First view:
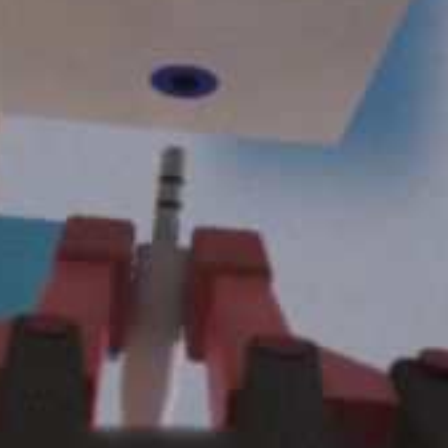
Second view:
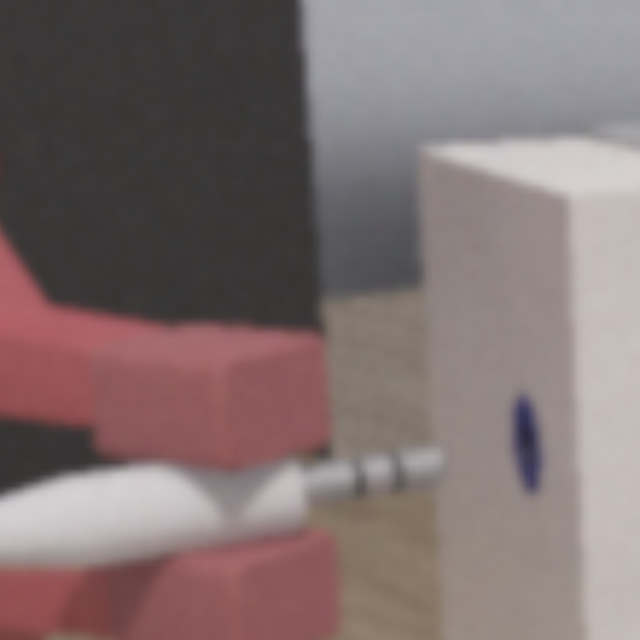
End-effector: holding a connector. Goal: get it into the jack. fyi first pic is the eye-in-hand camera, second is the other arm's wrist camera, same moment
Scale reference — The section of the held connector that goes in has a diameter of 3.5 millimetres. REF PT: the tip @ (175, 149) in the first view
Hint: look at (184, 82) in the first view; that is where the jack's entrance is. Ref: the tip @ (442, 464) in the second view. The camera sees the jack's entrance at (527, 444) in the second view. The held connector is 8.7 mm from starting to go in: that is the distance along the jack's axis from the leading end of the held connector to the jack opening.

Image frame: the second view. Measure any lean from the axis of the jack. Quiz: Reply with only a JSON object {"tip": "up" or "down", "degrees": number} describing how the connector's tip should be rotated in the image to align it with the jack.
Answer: {"tip": "down", "degrees": 3}
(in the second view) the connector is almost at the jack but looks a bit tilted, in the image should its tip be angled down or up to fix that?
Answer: its tip should be angled down.
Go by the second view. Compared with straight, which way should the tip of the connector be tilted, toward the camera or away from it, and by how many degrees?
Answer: Toward the camera, 6°
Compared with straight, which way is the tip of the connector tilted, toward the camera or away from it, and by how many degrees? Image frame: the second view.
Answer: Away from the camera, 6°
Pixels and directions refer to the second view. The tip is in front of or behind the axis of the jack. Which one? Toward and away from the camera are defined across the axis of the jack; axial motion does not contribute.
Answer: in front
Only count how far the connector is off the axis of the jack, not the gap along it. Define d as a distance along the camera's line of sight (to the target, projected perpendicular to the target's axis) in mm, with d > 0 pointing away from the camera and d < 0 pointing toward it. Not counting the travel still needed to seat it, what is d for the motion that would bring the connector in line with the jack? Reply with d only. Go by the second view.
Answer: 3
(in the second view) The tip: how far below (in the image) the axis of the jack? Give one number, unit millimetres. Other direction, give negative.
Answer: 1
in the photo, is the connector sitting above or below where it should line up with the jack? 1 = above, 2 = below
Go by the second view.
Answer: 2
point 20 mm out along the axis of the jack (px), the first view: (173, 218)
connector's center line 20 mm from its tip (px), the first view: (158, 293)
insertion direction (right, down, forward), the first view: [0.09, -0.93, 0.35]
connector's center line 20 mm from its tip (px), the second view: (221, 499)
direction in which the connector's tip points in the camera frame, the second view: [0.87, -0.16, 0.46]
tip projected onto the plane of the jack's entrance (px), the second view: (537, 454)
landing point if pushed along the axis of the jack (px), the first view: (179, 92)
